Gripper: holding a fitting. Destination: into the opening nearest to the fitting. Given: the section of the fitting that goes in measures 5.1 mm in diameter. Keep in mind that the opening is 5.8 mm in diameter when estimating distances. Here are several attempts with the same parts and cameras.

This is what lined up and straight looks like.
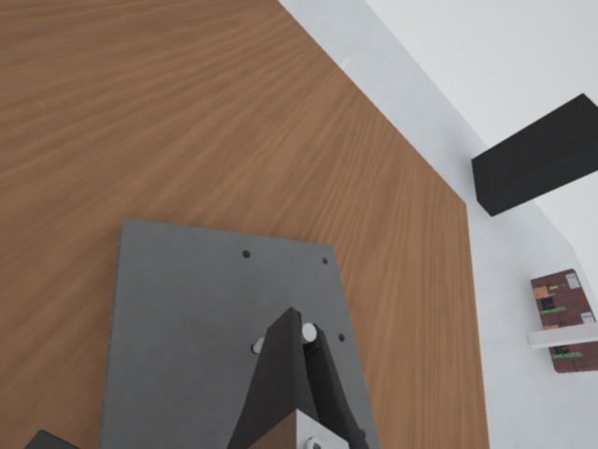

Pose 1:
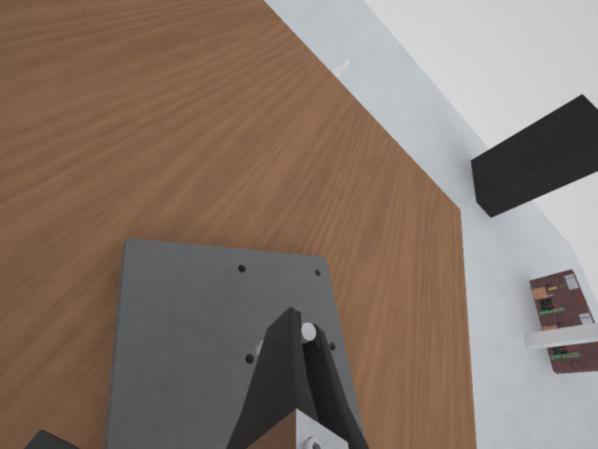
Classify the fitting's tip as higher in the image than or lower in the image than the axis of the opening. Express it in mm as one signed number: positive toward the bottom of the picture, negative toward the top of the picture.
-3

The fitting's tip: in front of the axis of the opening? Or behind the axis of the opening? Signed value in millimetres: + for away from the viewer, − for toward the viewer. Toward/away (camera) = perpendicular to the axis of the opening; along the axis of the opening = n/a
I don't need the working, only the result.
-2

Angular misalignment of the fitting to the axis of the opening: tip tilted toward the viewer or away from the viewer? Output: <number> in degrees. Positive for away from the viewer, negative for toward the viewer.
2
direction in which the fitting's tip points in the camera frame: [-0.55, 0.46, 0.70]
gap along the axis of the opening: 17 mm

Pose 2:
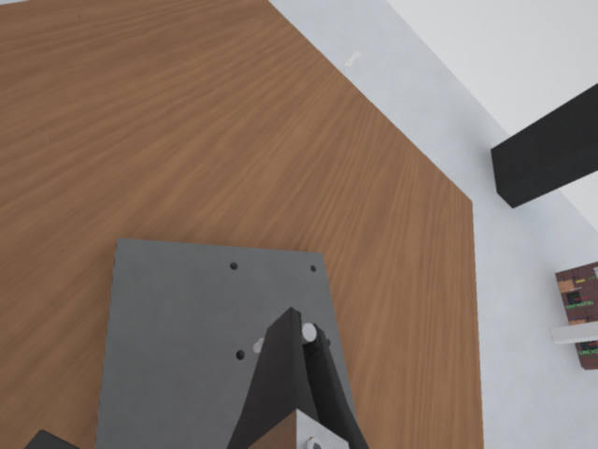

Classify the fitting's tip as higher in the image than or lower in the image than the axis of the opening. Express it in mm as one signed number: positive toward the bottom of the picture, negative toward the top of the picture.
-1

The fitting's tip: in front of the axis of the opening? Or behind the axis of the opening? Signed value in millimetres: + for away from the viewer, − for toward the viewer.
1

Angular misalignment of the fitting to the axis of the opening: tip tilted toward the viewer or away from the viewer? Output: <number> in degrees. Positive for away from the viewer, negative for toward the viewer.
-4
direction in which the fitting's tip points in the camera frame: [-0.58, 0.43, 0.69]
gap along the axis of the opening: 22 mm

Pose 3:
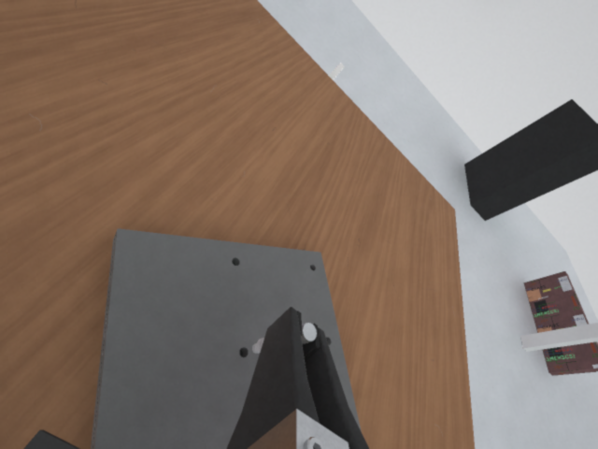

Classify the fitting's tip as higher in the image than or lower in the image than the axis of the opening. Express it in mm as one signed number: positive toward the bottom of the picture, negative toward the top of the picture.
0

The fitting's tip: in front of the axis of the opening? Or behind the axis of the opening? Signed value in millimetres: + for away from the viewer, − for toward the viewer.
0

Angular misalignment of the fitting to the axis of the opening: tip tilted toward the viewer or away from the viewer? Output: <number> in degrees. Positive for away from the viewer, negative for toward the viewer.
0
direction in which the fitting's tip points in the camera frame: [-0.60, 0.43, 0.68]
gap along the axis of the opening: 14 mm

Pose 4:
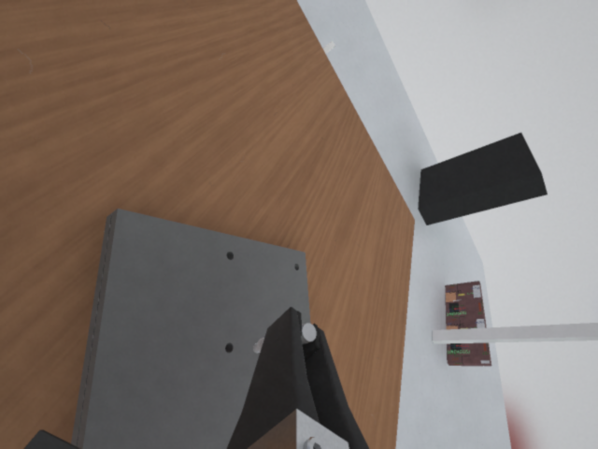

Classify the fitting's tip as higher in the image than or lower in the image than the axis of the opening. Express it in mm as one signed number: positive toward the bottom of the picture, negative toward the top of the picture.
0

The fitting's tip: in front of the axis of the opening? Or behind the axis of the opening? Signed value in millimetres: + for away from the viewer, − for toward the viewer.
2

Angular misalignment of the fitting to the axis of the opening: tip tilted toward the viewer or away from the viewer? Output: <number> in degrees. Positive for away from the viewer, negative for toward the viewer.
13
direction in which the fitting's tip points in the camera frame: [-0.58, 0.43, 0.69]
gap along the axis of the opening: 23 mm

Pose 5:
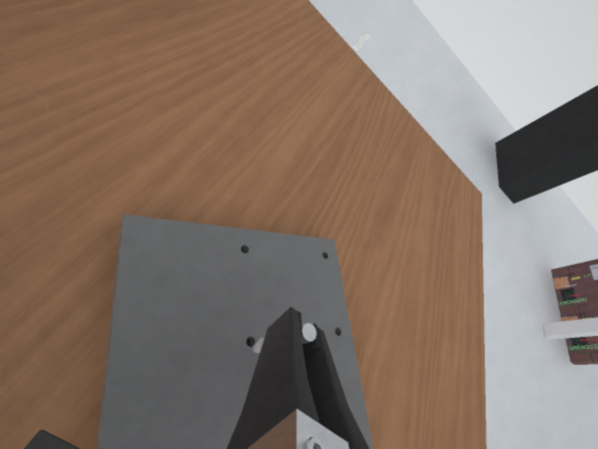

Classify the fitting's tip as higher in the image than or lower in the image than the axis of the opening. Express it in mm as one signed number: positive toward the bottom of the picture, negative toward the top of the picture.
4

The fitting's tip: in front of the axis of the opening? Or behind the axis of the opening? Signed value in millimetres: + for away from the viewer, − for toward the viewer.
0

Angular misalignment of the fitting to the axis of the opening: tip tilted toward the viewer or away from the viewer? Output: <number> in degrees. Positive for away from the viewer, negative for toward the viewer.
-3
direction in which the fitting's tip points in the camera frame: [-0.58, 0.43, 0.69]
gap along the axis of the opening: 8 mm

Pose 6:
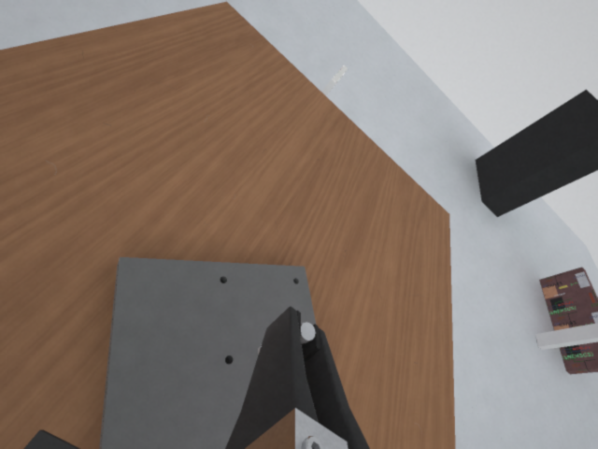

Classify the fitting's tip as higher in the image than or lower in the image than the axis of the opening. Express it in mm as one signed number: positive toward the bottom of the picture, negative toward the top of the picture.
2

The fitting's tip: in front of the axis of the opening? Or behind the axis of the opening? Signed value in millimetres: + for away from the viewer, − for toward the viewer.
-1

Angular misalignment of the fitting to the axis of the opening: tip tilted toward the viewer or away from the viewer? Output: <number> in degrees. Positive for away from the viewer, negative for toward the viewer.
2
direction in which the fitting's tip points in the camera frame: [-0.52, 0.48, 0.71]
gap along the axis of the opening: 50 mm
